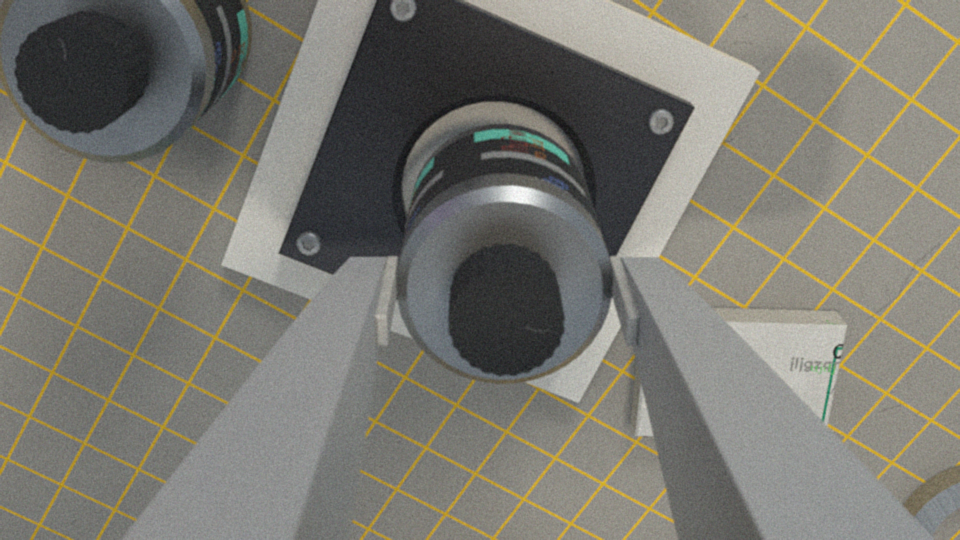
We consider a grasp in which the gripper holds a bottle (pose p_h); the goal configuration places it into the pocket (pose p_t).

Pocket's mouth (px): (494, 195)
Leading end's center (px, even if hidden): (499, 207)
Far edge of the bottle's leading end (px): (504, 279)
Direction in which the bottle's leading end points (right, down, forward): [0.00, -0.39, 0.92]
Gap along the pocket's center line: 7 mm
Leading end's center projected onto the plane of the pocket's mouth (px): (499, 197)
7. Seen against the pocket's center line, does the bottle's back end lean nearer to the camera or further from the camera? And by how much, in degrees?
0°
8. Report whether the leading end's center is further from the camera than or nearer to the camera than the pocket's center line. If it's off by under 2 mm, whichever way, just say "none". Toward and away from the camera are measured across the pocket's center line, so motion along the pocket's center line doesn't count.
none
